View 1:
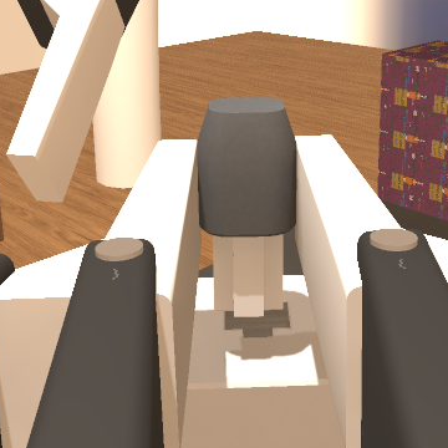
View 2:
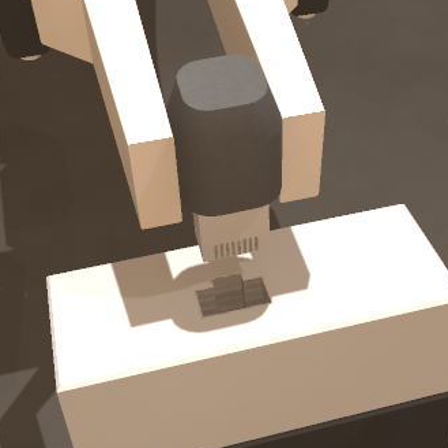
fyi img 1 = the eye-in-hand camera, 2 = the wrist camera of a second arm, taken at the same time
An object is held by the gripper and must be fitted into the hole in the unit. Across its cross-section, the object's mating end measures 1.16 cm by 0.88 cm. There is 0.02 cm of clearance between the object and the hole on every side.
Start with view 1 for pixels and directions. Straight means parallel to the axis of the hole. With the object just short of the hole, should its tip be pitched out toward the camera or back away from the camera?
Back away from the camera
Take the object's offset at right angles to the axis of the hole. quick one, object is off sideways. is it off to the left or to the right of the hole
to the left
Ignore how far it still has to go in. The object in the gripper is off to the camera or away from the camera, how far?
To the camera, 5 mm.
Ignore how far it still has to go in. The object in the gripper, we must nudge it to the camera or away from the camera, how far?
Away from the camera, 5 mm.
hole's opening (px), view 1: (256, 315)
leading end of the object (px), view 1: (247, 301)
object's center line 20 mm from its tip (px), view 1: (247, 192)
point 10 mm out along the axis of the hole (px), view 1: (256, 271)
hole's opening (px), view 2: (233, 296)
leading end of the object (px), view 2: (232, 241)
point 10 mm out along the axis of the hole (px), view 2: (228, 252)
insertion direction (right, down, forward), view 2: [0.04, 0.78, 0.63]
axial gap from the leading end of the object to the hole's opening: 8 mm
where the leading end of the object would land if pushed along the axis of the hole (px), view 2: (235, 275)
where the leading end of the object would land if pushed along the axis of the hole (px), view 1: (248, 336)
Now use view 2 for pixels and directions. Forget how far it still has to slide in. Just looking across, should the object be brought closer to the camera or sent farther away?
closer
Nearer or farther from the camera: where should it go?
nearer
